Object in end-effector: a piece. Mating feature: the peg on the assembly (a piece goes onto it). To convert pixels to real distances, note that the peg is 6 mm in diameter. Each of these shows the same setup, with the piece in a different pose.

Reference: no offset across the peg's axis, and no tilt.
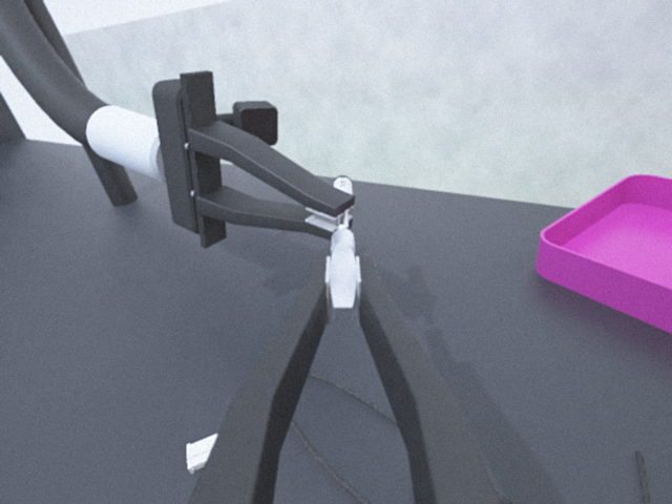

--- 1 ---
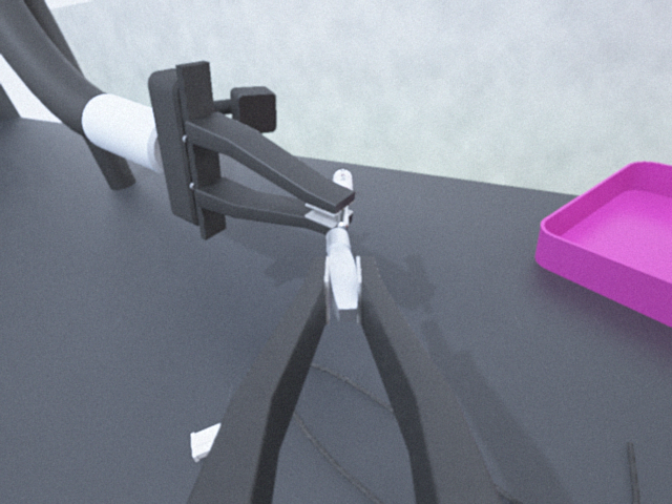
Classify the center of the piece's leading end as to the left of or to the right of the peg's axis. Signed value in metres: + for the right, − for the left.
-0.0031
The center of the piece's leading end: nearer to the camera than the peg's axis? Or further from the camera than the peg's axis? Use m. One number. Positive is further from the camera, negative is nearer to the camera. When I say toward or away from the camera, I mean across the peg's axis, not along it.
0.0002
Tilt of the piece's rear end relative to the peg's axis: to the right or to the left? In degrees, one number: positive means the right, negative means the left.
4
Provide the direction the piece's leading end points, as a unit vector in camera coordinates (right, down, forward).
[-0.07, -0.51, 0.85]

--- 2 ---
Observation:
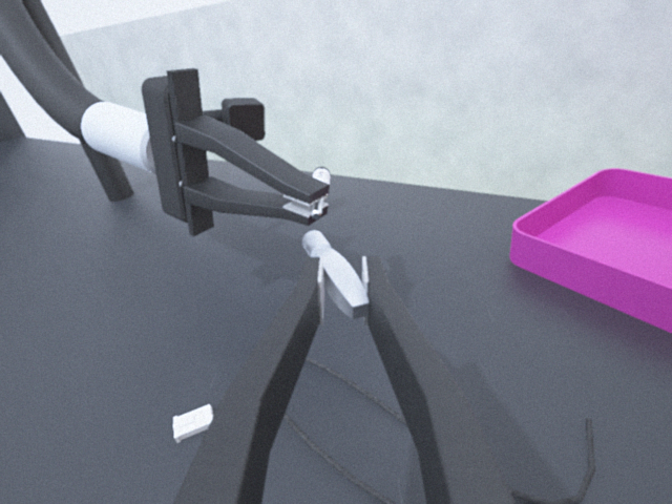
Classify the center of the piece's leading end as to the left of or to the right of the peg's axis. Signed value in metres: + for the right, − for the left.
0.0000
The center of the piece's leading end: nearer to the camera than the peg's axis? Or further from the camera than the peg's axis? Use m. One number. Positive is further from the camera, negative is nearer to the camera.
-0.0002
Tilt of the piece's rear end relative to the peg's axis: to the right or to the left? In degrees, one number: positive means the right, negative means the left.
21
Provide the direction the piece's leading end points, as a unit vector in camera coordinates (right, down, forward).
[-0.35, -0.47, 0.81]

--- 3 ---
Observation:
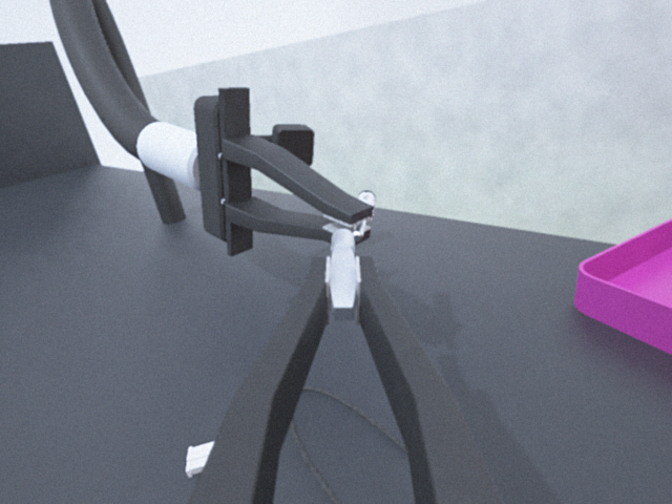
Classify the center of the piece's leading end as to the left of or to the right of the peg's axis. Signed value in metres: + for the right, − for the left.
-0.0071
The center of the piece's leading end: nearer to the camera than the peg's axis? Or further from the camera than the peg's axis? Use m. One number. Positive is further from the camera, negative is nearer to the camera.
-0.0001
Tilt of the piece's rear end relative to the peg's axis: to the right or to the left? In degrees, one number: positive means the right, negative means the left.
9
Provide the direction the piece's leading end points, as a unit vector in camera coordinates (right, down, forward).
[0.00, -0.50, 0.87]
